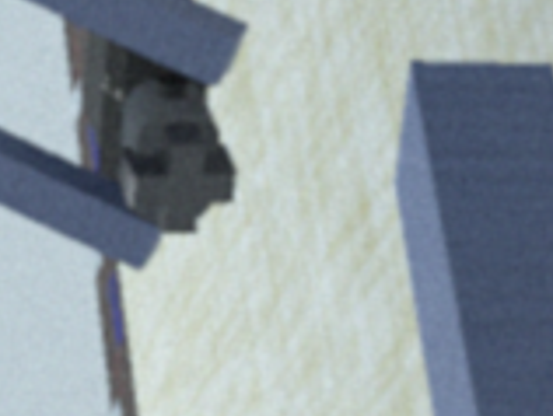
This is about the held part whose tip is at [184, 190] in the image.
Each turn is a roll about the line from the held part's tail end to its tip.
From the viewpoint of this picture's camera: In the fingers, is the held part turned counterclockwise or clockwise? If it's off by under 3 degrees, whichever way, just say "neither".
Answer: Counterclockwise
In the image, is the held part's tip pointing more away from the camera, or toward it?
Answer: Toward
